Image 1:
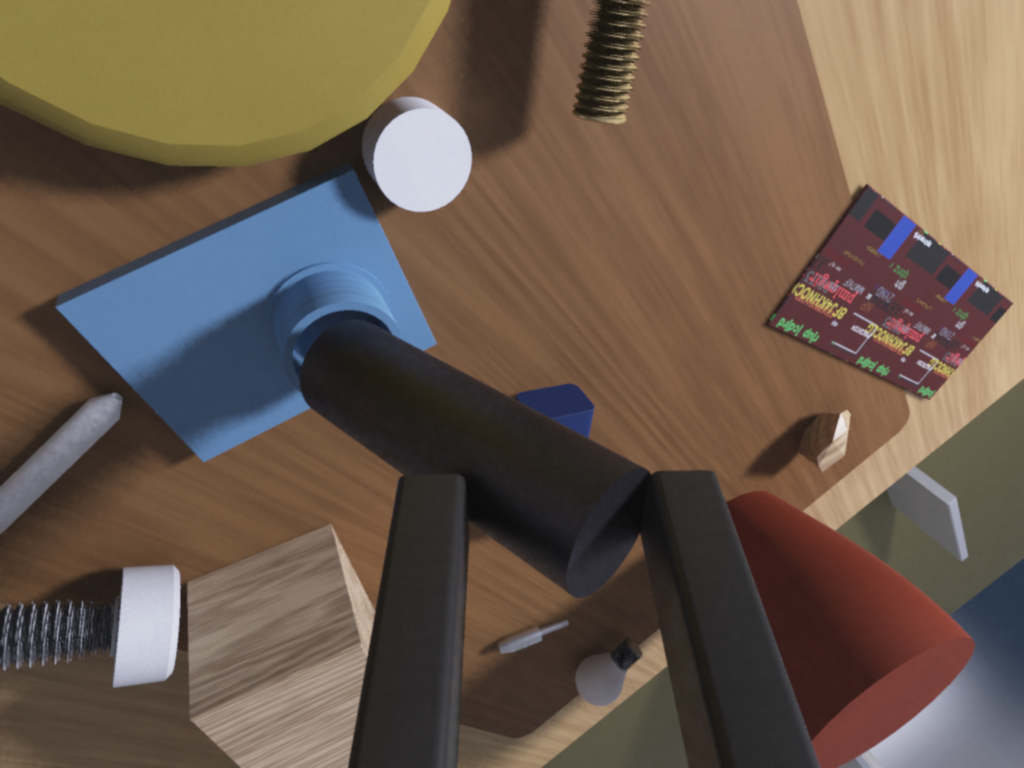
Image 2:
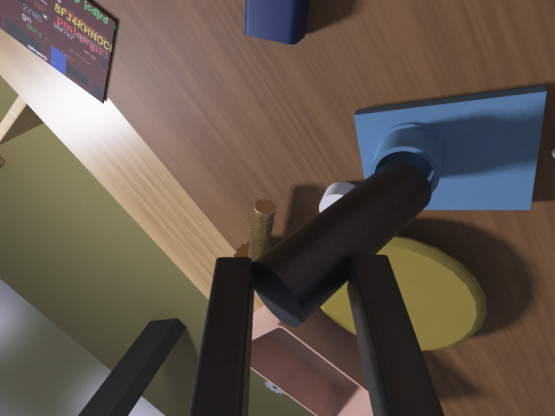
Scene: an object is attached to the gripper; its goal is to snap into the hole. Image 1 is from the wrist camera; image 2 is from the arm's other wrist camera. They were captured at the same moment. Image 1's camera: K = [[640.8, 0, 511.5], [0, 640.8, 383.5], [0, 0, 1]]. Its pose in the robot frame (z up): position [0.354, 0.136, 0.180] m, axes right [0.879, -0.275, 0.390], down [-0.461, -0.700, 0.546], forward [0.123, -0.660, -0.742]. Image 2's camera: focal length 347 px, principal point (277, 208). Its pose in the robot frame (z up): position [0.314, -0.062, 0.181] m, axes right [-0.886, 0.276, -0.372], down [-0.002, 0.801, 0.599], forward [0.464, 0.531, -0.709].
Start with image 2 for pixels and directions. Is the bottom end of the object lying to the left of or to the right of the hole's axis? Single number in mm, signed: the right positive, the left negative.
1.2
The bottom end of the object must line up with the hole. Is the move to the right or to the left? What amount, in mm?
Left, 1.2 mm
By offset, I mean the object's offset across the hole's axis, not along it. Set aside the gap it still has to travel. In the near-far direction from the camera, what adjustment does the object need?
Move it nearer the camera.
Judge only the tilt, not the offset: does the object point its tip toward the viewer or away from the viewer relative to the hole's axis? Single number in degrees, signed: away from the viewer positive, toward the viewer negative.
-1
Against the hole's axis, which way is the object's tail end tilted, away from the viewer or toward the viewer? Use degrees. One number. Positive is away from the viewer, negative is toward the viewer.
1
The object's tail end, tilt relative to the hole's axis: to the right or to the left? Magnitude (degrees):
Left, 24°
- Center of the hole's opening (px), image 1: (345, 355)
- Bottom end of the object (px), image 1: (346, 368)
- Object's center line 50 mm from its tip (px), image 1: (475, 448)
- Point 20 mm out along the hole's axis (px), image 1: (361, 395)
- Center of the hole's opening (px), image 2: (403, 176)
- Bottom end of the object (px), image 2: (403, 187)
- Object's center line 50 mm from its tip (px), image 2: (339, 240)
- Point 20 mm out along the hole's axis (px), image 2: (398, 199)
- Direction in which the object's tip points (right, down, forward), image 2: [0.72, -0.48, 0.51]
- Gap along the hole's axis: 8.1 mm
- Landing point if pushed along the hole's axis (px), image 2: (405, 178)
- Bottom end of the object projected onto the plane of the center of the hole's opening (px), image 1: (340, 353)
